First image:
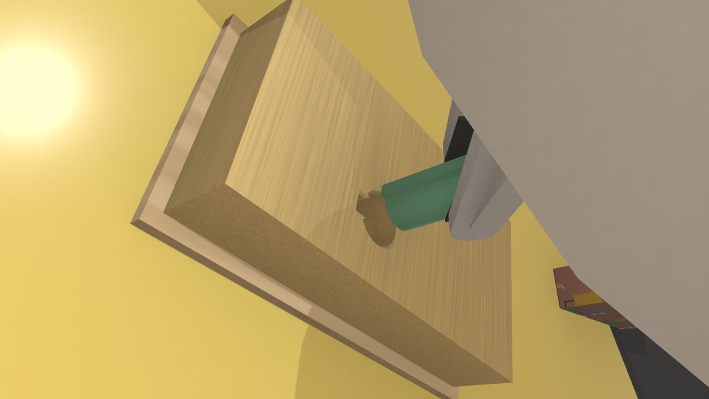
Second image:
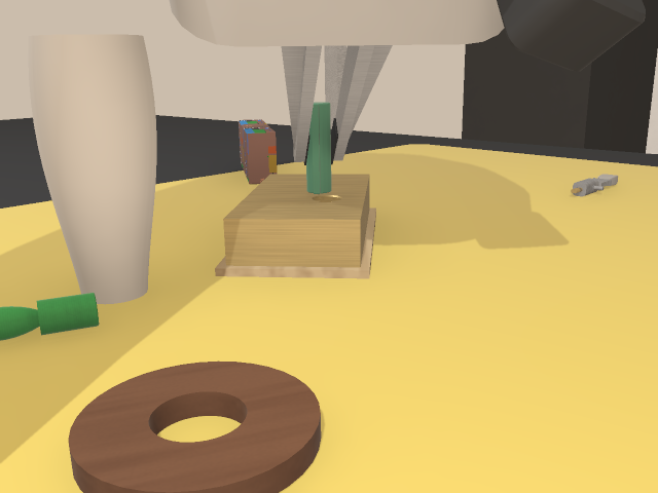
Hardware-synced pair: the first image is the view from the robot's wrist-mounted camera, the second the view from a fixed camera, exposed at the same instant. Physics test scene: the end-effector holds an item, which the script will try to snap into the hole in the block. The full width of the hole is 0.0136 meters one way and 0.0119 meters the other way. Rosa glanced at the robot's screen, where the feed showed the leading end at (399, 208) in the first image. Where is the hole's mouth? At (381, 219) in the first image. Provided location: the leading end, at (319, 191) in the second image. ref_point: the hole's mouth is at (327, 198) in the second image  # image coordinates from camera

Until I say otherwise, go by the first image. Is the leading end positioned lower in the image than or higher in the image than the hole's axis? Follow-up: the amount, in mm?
higher, 1.1 mm
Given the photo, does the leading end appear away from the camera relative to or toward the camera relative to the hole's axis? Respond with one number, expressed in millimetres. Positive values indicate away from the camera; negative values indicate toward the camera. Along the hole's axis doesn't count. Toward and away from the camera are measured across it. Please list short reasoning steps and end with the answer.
The first image: leading end at (399, 208), hole at (381, 219)
The second image: leading end at (319, 191), hole at (327, 198)
Let g be the gap along the axis, d the offset away from the first image's camera, and s the offset downward in the first image
s ≈ -1.1 mm
In the first image it looks 4.4 mm out along the axis: 0.82 g + 0.57 d = 4.4
In the second image it looks -3.3 mm across the axis (right is positive): -0.58 d + 0.81 s = -3.3
Solving: g = 2.5 mm, d = 4.2 mm
So: 4.2
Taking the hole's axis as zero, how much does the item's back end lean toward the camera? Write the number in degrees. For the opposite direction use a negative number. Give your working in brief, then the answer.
If it were straight, the item would be seen about 58° from end-on
It's seen about 58° from end-on
Its back end leans 58 - 58 = 0°
So: 0
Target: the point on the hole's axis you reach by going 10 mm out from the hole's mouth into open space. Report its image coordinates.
(419, 207)
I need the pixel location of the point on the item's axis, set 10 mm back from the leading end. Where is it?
(437, 195)
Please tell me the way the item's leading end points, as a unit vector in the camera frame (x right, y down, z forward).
[-0.76, 0.27, 0.60]
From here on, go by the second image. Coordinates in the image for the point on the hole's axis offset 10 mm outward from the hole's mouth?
(326, 174)
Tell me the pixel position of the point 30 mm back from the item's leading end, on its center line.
(317, 119)
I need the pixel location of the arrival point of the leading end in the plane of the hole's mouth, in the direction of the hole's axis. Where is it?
(319, 197)
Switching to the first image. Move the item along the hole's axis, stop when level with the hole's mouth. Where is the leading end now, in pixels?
(390, 211)
